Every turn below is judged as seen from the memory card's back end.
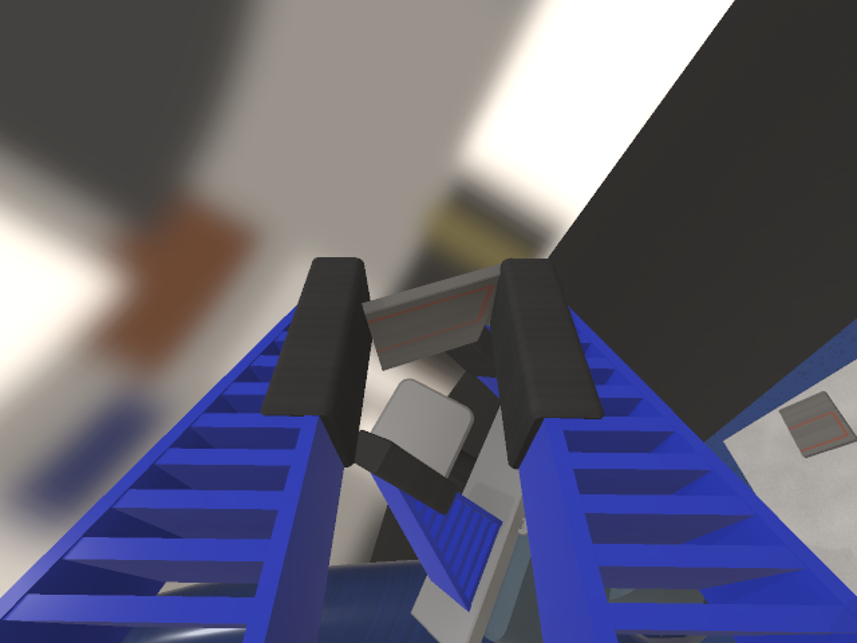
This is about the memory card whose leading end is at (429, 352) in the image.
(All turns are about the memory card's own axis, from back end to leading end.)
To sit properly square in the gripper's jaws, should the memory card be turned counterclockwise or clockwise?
clockwise
